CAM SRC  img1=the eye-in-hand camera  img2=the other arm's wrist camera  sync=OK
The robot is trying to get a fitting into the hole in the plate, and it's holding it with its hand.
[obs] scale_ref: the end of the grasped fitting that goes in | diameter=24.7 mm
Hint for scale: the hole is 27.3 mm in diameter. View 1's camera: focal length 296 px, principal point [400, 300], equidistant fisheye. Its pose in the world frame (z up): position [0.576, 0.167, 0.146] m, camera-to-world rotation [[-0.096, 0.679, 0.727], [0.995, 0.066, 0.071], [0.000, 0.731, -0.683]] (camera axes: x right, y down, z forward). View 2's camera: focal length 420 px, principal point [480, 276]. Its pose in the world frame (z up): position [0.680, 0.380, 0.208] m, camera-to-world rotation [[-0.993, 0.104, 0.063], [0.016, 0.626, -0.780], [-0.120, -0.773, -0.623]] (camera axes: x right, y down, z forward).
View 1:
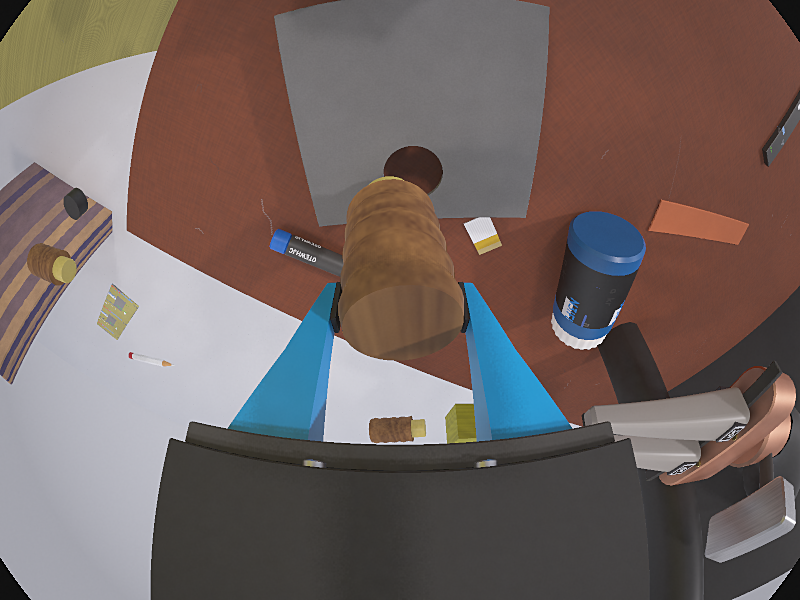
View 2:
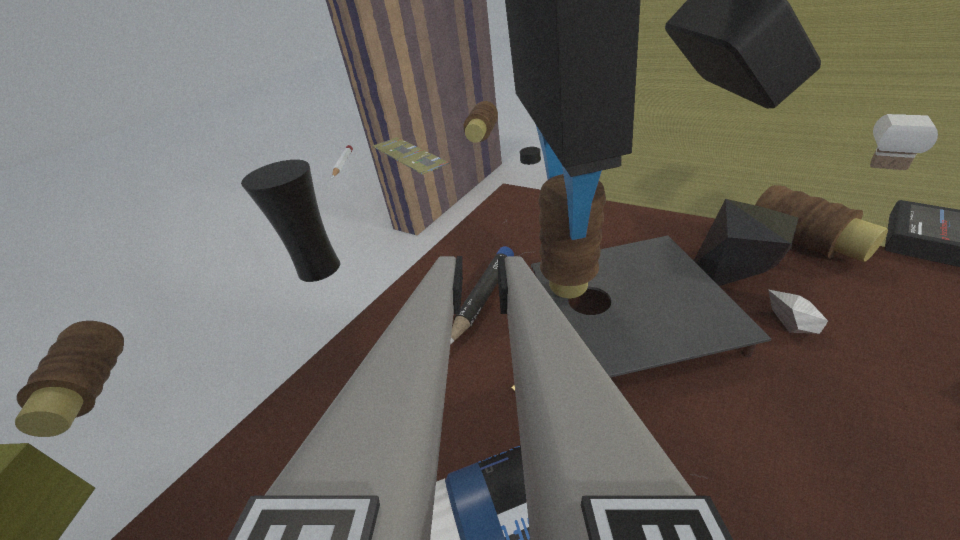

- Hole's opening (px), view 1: [413, 173]
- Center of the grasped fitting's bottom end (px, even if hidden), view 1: [388, 199]
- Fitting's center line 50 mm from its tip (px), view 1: [396, 271]
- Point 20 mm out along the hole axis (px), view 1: [415, 192]
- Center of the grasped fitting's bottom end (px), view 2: [568, 285]
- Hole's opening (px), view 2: [589, 300]
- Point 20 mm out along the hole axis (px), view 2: [590, 276]
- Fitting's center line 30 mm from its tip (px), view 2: [569, 250]
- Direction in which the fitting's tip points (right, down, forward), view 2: [0.12, 0.72, 0.69]
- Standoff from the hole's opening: 5.8 mm
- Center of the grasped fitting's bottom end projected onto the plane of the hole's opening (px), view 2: [568, 291]
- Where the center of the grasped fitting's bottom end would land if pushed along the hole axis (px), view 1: [388, 194]
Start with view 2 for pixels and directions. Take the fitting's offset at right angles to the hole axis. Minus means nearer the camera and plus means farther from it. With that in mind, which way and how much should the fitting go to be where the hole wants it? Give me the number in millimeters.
-7.4 mm
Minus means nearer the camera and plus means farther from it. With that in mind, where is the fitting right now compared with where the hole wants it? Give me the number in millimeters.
+7.4 mm
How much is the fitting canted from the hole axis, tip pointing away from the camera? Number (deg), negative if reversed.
4.8
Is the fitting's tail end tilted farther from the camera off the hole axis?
No
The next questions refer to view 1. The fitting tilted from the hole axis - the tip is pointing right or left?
Left
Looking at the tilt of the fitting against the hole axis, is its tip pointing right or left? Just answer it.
Left
